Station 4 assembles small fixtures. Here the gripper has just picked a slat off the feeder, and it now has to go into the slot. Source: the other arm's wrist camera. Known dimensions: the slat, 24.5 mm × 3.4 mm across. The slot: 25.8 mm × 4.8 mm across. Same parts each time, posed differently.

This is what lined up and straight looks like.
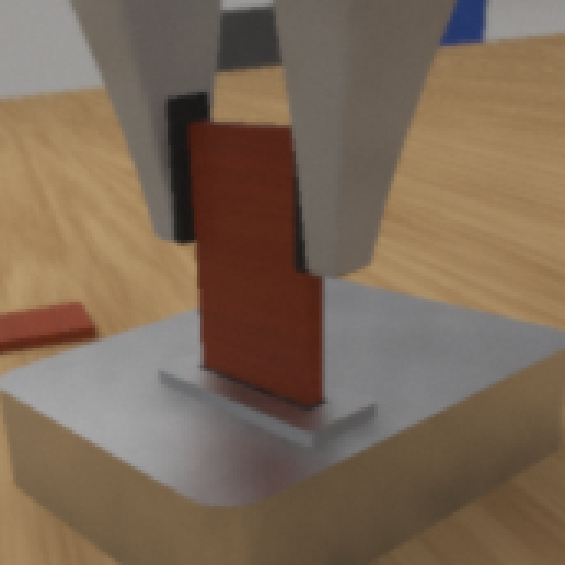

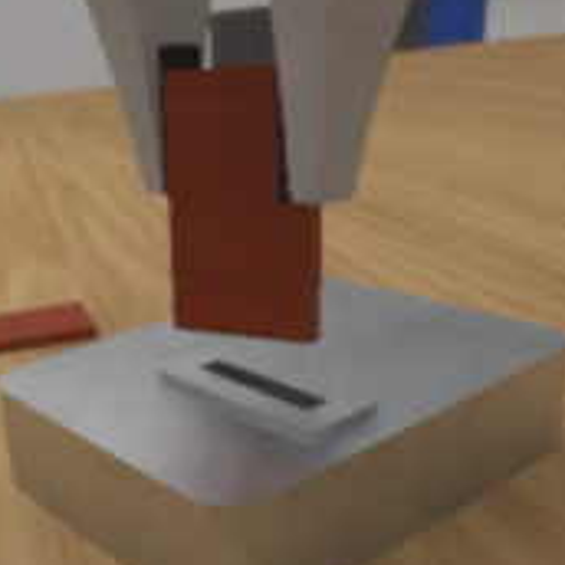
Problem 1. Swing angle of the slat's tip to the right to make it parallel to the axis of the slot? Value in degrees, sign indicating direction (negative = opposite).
1

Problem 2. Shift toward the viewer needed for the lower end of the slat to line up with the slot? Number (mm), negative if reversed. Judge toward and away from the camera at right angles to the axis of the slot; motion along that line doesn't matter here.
1

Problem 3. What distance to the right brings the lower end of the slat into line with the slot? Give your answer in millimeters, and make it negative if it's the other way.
2

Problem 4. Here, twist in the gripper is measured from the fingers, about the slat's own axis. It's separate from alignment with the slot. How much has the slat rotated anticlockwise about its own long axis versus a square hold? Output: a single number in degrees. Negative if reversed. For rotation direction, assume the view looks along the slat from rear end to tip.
19

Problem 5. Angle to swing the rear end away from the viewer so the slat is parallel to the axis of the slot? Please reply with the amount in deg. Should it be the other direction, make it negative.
-6
